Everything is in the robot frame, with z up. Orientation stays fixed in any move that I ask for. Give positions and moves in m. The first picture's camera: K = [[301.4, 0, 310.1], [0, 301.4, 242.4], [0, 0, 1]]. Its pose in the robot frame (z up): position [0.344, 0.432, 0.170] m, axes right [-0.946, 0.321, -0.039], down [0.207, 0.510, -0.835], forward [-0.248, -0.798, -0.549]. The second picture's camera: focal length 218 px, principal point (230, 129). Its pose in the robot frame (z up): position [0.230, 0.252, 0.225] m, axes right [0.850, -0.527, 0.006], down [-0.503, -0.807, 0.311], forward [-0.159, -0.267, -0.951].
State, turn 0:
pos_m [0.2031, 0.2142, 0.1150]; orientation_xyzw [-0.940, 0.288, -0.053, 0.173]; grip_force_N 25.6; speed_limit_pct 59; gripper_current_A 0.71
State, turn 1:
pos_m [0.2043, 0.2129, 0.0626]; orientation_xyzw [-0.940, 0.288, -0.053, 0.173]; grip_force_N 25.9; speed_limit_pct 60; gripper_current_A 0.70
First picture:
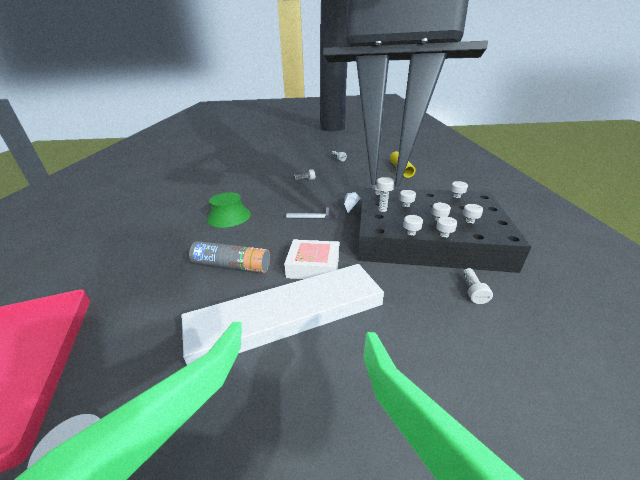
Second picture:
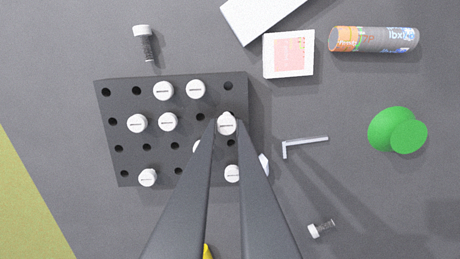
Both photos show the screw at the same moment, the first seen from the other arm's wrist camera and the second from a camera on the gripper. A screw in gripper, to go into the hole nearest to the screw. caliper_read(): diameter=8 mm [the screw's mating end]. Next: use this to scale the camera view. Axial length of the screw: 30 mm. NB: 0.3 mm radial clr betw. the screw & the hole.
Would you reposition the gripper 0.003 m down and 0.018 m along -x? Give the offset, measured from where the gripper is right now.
[-0.0180, 0.0000, -0.0030]
